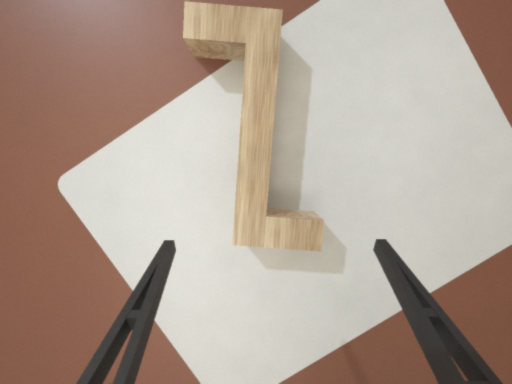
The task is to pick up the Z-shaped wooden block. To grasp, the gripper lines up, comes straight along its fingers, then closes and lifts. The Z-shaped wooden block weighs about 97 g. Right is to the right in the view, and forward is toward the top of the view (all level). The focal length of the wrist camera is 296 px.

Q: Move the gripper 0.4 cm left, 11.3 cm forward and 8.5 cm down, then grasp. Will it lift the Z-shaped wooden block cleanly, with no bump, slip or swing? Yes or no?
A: No

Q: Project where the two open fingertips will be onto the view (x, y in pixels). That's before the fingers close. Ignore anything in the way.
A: (200, 6) and (315, 7)

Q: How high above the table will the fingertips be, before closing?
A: 4.6 cm
